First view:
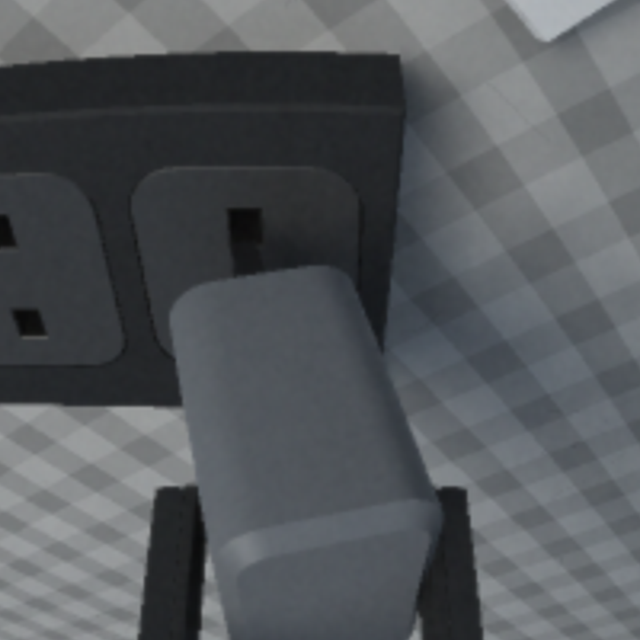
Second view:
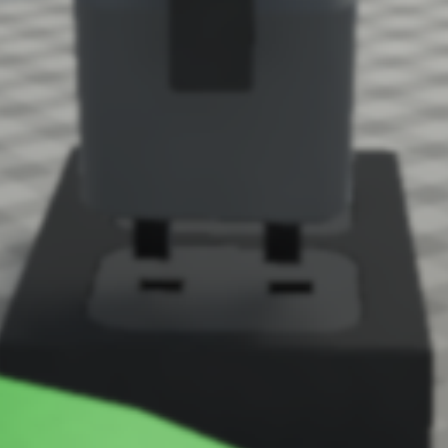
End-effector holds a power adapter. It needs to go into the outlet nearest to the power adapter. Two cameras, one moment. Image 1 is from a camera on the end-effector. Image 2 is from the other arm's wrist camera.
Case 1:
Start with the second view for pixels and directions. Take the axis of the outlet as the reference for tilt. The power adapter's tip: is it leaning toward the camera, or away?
away
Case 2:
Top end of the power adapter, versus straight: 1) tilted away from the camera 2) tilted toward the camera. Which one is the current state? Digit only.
2
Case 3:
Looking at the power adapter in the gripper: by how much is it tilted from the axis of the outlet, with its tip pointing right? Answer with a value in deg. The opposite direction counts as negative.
0
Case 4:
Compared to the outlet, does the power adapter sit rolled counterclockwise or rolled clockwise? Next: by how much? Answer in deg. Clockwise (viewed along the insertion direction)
0 degrees
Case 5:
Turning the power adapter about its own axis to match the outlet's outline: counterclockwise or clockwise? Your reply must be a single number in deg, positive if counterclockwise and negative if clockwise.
0
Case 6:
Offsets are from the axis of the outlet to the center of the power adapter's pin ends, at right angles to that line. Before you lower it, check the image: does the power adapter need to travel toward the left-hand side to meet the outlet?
No
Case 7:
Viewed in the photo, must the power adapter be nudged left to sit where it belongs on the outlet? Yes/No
No
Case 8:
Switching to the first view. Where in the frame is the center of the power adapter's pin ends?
[247, 306]
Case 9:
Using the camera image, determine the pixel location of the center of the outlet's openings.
[249, 279]
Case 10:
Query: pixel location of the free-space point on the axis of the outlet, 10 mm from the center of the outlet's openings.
[244, 320]
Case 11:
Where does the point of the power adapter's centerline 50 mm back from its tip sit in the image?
[317, 569]
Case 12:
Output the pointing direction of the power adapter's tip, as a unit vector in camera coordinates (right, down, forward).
[-0.23, -0.78, 0.58]
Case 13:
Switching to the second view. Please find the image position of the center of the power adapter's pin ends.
[217, 257]
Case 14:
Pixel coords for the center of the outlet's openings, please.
[225, 286]
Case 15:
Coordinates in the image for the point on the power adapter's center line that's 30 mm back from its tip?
[216, 108]
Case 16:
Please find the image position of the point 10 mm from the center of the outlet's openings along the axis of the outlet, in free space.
[225, 230]
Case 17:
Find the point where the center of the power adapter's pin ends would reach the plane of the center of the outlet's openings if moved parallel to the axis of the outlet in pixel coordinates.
[217, 285]
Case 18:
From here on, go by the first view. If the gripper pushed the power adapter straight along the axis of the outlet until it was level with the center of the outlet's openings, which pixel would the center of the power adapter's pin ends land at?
[250, 285]
